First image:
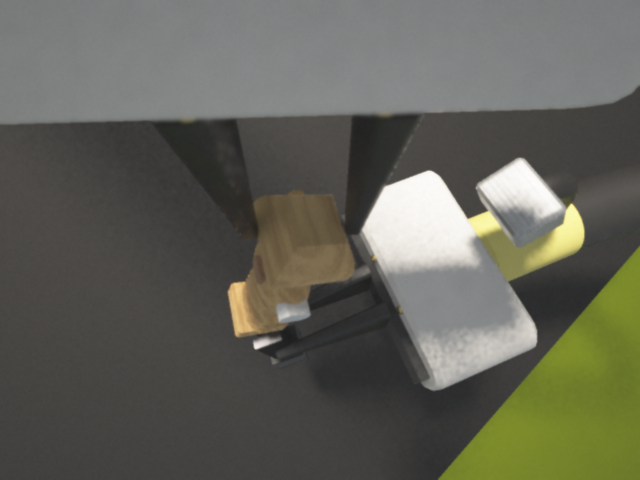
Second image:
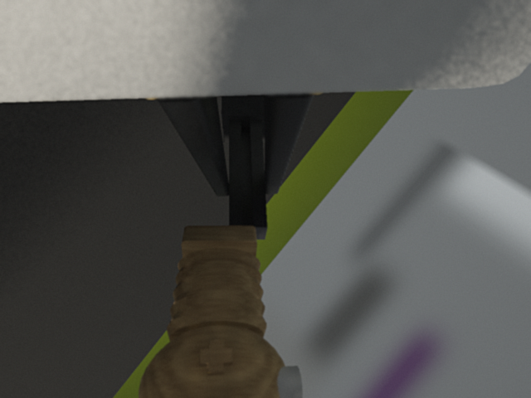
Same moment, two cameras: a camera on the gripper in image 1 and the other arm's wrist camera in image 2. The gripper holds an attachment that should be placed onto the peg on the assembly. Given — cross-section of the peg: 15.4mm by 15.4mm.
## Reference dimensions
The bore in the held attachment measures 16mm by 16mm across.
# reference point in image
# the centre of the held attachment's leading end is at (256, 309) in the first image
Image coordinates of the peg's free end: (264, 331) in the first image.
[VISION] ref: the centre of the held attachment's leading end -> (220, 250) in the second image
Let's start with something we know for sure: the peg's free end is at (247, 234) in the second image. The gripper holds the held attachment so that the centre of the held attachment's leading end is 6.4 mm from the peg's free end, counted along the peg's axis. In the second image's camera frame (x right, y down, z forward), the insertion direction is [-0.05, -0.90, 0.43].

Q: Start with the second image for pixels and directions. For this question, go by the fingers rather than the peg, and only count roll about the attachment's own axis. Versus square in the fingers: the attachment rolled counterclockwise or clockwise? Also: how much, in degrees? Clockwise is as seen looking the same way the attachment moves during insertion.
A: Counterclockwise, 14°

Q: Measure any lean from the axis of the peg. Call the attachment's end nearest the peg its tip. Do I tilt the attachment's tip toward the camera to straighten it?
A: Yes.

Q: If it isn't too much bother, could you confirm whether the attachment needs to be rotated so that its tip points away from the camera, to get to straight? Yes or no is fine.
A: No

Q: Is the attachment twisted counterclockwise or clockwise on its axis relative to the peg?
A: Clockwise

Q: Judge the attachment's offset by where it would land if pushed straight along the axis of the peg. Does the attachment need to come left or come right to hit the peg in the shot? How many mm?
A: Right, 11.4 mm

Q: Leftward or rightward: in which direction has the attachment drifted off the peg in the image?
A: Leftward
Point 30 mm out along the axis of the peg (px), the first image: (250, 320)
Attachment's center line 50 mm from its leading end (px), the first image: (281, 271)
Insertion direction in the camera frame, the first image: [0.10, 0.39, 0.91]
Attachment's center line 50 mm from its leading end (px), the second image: (216, 381)
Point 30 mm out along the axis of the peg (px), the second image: (249, 310)
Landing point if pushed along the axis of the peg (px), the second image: (220, 235)
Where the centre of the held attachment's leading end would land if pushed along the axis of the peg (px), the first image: (259, 312)

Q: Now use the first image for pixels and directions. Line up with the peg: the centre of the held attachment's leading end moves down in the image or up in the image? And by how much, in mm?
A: Down, 10.7 mm

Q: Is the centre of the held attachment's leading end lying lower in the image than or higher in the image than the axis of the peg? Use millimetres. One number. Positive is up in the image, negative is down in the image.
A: 10.7
